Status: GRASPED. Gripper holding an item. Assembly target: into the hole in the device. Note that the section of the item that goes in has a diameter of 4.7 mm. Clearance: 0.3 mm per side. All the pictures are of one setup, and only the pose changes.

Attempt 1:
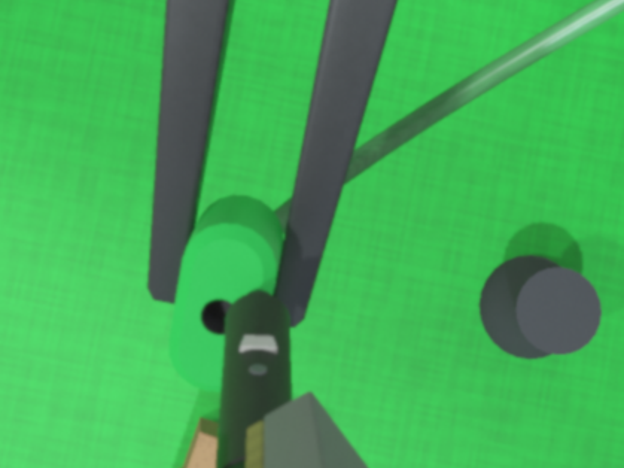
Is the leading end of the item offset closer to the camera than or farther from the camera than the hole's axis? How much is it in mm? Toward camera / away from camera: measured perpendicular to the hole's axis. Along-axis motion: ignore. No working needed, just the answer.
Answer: 3.6 mm closer

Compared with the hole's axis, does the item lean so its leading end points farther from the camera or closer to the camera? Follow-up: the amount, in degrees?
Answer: 4° closer
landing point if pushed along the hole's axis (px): [258, 302]

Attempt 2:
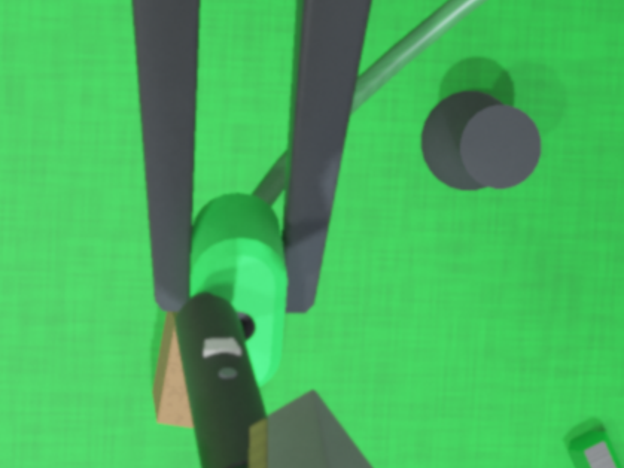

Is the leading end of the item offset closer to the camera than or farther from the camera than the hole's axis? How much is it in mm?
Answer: 4.4 mm closer

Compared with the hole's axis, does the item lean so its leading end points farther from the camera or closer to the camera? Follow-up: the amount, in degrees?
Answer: 4° farther
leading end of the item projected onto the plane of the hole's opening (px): [202, 302]

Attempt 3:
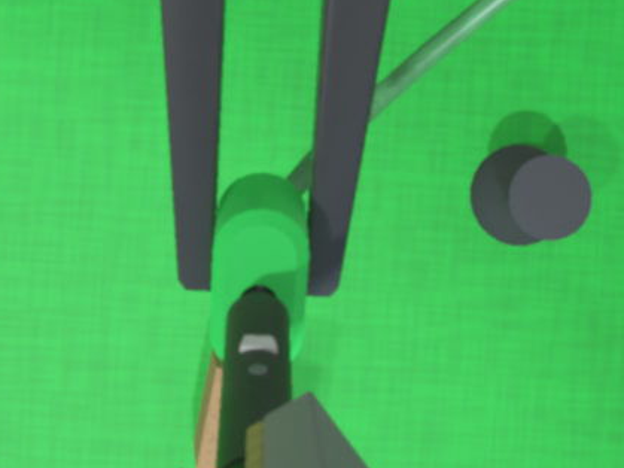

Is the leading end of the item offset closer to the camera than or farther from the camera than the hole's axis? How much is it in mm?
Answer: 0.1 mm farther

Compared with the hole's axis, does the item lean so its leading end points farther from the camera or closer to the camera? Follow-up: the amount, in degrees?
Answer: 0°
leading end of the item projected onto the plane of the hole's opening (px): [258, 303]

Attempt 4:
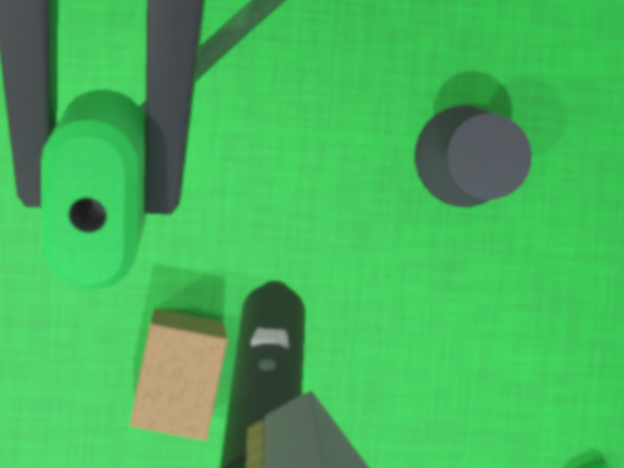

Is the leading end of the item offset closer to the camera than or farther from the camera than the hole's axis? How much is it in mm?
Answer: 5.3 mm farther

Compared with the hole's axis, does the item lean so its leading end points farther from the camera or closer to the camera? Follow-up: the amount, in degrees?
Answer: 2° closer
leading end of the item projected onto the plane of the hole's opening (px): [275, 285]

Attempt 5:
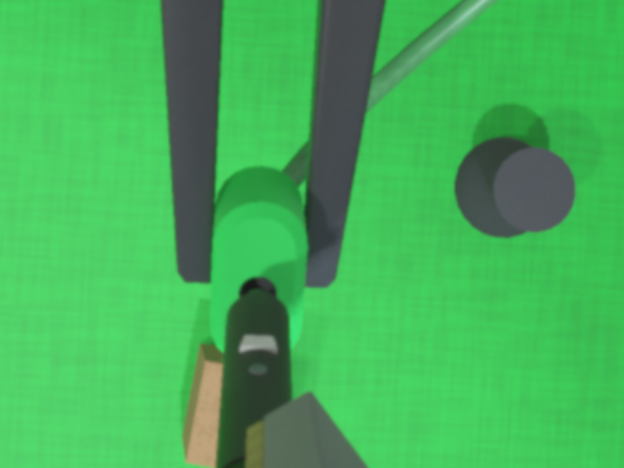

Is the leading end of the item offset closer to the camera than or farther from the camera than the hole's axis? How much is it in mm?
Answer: 0.1 mm farther

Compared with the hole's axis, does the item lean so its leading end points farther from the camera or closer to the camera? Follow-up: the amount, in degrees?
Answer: 0°
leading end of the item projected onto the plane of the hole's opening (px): [258, 294]

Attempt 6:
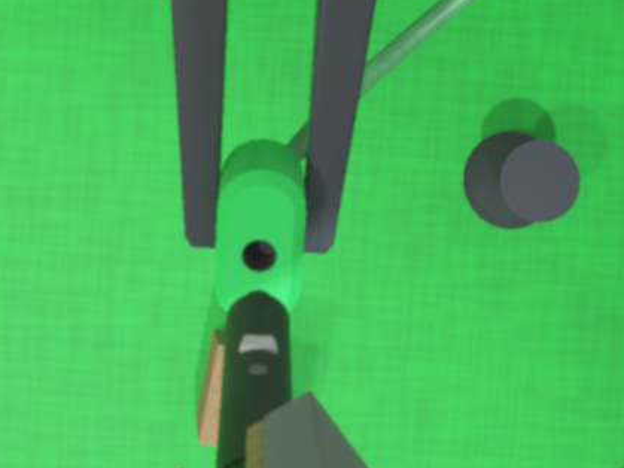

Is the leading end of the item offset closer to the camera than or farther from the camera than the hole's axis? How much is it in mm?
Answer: 0.0 mm

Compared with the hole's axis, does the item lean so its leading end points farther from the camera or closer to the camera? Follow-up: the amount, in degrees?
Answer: 0°
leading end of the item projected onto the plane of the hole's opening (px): [259, 256]

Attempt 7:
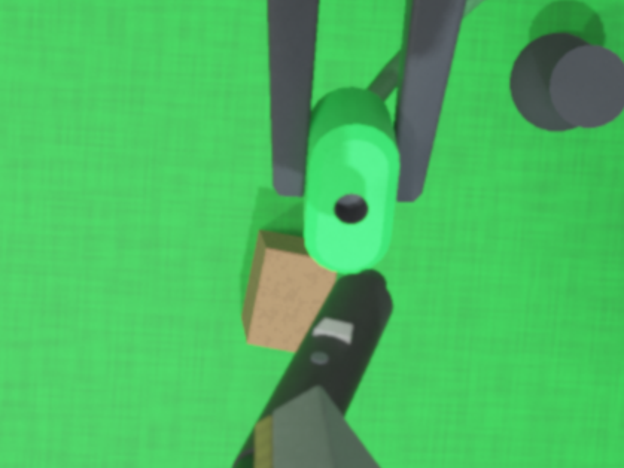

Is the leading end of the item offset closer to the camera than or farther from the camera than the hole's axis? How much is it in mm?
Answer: 0.8 mm farther

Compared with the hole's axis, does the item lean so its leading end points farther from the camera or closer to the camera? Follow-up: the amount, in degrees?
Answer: 4° farther
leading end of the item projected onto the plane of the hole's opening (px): [362, 212]

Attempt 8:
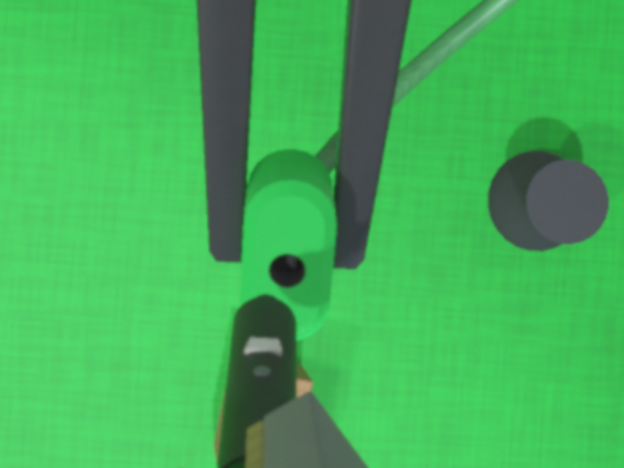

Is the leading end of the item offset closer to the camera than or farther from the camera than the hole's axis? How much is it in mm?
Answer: 2.4 mm farther

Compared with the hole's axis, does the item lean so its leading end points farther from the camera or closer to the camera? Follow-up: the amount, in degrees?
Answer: 0°
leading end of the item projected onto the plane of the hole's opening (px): [266, 285]
